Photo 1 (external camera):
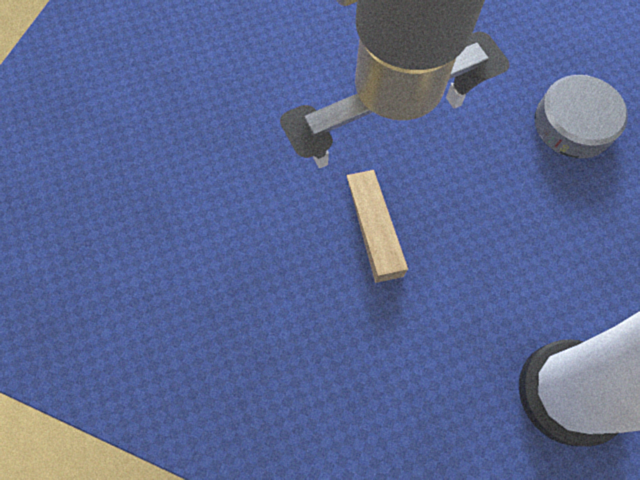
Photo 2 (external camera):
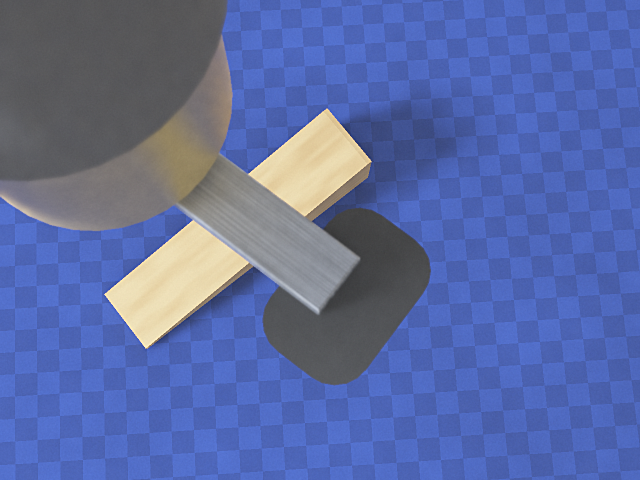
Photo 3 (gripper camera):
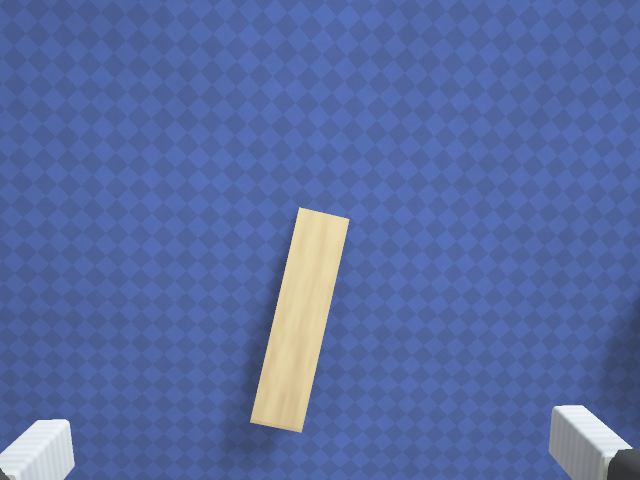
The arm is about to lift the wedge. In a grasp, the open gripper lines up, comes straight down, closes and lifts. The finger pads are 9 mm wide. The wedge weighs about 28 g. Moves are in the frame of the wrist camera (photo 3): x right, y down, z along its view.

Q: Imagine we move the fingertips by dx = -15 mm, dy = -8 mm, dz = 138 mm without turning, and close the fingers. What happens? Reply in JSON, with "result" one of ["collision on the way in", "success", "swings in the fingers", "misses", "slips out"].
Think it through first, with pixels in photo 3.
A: Open fingertips: [194, 307] and [387, 303]
Their height above the table: 5 mm
Way in: clear.
The fingers overlap it by 9 mm from their tips.
Width at the pads: 30 mm
Once gripped, the pads press on it about 10° from head-on.
Weight: about 28 g
Center of mass: [294, 341], 21 mm horizontally from the middle of where it's gripped
The pads can hold that.
Answer: {"result": "success"}

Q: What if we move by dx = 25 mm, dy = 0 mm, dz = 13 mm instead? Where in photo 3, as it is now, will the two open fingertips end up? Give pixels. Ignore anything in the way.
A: [200, 418] and [616, 406]

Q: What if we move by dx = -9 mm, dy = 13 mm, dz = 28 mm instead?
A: [99, 439] and [466, 428]

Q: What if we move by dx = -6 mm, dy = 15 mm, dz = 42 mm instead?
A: [132, 425] and [462, 416]

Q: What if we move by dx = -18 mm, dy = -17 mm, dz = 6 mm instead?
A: [13, 358] and [460, 348]

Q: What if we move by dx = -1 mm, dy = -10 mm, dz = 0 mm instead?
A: [70, 401] and [545, 388]
